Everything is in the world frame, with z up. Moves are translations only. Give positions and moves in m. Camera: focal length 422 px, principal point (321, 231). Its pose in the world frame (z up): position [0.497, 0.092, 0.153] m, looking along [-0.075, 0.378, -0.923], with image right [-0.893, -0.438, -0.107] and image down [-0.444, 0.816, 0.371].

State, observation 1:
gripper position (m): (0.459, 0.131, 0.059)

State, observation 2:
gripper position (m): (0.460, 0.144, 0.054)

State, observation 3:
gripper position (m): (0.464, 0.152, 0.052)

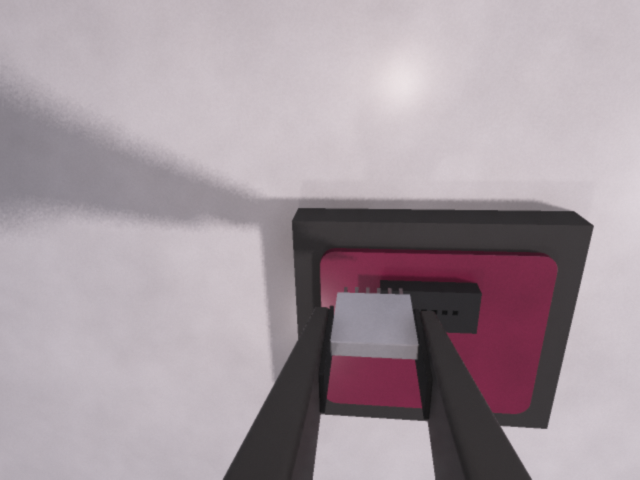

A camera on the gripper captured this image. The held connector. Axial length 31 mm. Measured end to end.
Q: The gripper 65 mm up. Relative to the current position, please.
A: (0.000, 0.000, 0.065)
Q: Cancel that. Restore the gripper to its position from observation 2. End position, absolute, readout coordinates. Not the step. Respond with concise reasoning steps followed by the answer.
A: Now at (0.464, 0.152, 0.052)
Move by (-0.004, -0.008, 0.002)
x: 0.464 - 0.004 = 0.460
y: 0.152 - 0.008 = 0.144
z: 0.052 + 0.002 = 0.054
Answer: (0.460, 0.144, 0.054)
